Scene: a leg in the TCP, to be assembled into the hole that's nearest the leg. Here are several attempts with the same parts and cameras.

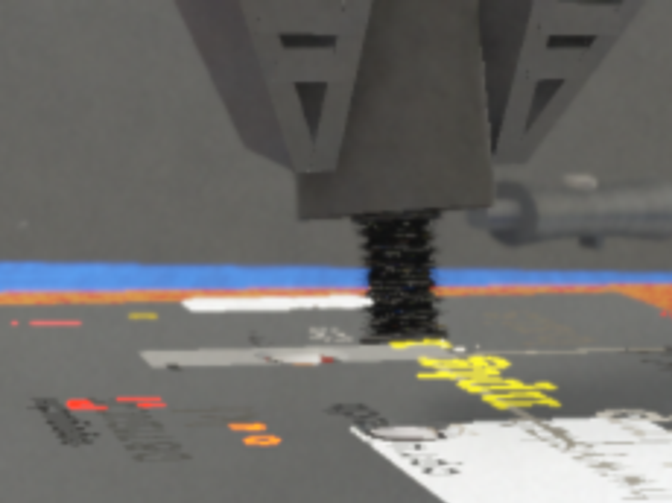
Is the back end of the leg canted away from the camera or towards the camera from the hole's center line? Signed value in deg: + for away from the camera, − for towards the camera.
7

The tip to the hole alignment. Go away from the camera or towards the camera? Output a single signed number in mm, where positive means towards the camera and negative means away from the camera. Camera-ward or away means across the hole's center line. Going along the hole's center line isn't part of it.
1.3

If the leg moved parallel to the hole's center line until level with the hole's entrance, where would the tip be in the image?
(402, 427)

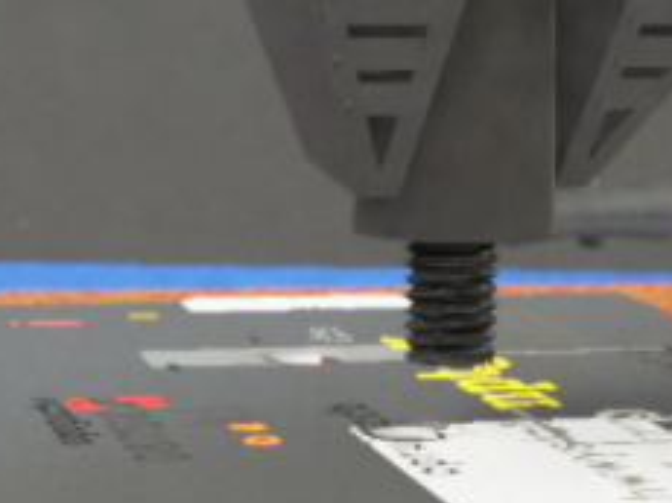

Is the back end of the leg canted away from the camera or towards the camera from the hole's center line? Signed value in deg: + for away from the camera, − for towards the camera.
0

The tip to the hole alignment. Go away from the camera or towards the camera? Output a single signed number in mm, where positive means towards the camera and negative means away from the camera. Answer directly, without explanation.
0.3

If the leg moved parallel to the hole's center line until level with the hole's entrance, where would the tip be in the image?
(447, 430)

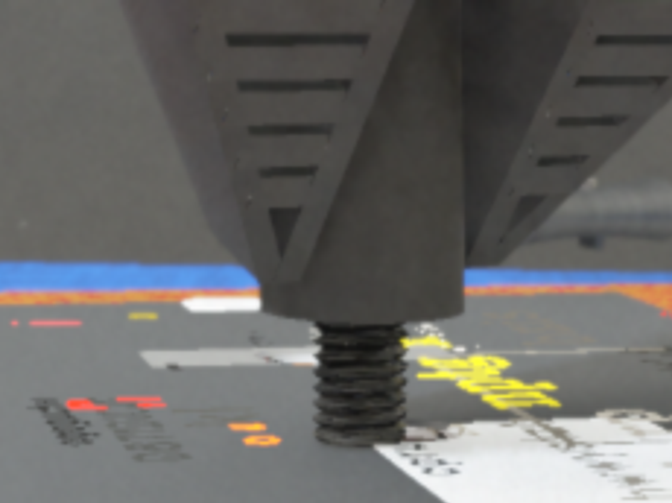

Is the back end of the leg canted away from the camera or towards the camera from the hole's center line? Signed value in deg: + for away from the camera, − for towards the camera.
0

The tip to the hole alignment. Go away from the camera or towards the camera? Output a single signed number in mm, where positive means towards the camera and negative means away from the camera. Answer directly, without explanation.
-6.7

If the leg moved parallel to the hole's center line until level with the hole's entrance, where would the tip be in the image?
(359, 442)

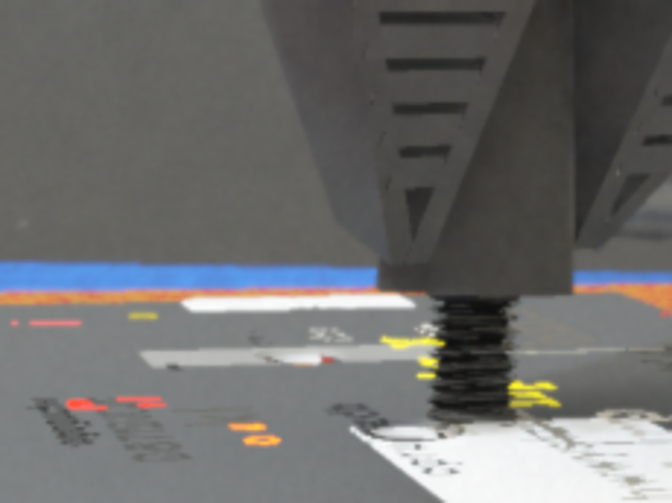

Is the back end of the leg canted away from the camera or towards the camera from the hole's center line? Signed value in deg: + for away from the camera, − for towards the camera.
6

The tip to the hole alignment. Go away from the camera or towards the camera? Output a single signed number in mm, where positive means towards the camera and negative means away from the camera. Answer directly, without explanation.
1.6

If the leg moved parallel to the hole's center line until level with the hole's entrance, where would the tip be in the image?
(471, 428)

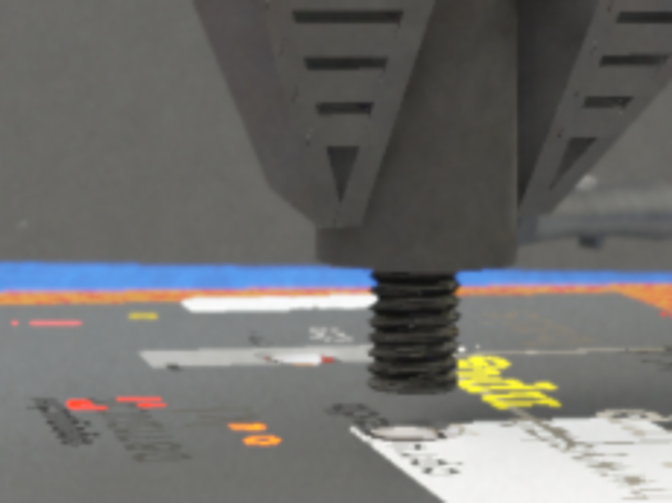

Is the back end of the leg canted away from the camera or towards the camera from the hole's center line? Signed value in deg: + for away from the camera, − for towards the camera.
0

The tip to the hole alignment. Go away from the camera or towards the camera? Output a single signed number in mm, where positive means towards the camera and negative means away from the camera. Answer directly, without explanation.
0.0

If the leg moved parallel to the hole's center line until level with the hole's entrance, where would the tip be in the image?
(411, 430)
